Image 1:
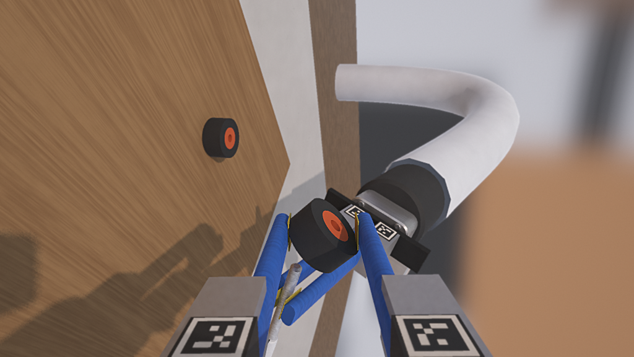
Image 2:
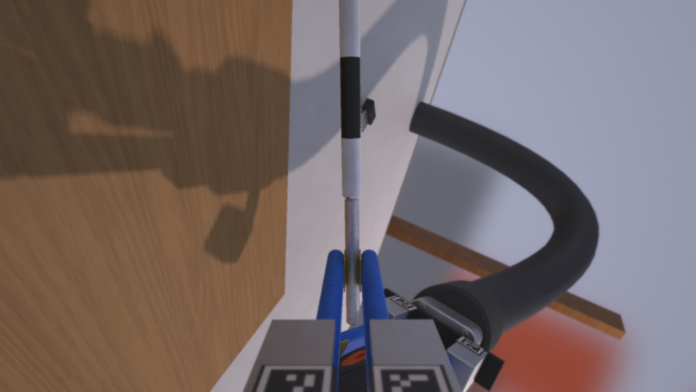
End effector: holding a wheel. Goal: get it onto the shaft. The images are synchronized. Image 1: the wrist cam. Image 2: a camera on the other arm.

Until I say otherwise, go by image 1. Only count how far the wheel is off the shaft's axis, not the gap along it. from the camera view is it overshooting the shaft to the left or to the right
to the right
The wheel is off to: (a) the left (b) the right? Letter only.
b
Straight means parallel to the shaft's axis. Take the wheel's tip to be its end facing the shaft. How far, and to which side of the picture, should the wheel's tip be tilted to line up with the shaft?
28° to the right
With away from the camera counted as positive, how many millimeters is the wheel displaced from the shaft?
2 mm
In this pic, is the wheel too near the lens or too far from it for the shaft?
Too far
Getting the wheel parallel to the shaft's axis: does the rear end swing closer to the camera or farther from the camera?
Closer
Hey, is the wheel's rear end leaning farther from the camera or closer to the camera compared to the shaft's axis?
Farther
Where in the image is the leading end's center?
(311, 244)
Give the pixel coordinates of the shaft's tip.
(297, 265)
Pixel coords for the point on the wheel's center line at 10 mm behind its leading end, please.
(325, 233)
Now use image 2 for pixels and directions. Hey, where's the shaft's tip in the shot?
(353, 324)
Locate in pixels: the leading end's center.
(358, 356)
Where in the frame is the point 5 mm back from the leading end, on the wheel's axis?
(362, 366)
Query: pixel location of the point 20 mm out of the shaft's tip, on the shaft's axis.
(353, 361)
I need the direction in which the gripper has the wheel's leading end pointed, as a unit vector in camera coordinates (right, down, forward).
[-0.38, -0.92, 0.11]
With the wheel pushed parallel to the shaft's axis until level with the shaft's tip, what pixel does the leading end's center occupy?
(358, 327)
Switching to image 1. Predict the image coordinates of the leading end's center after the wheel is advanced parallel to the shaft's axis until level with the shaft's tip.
(303, 265)
